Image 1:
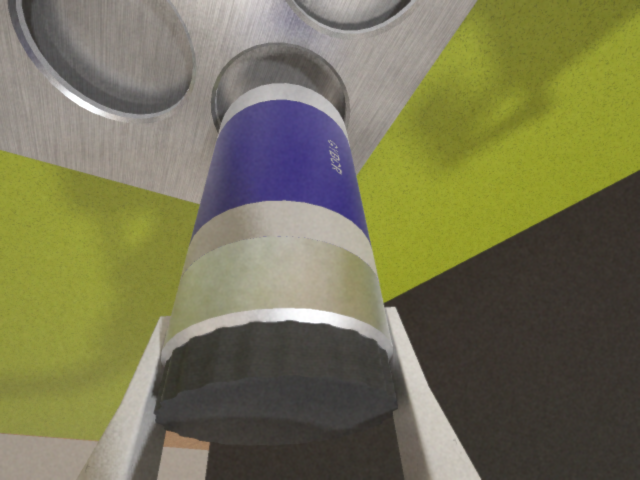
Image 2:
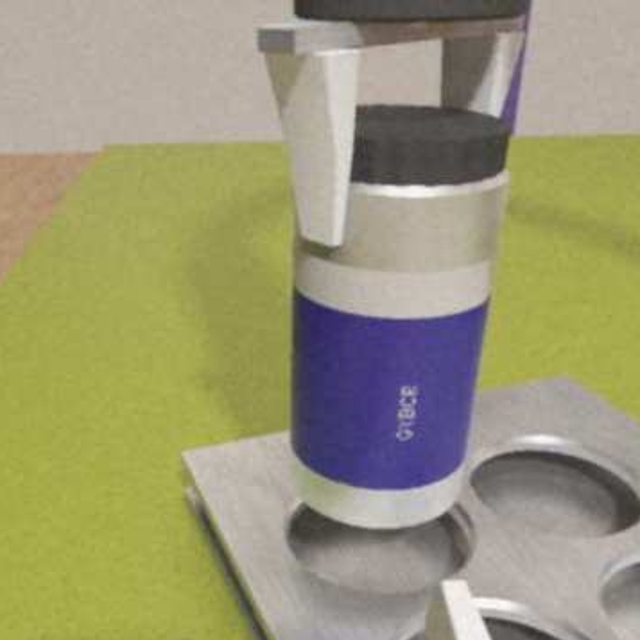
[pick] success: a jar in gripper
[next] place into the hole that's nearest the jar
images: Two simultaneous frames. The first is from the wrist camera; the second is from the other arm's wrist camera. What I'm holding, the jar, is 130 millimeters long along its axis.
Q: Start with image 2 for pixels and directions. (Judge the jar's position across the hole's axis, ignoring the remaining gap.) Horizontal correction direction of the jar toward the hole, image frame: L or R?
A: R
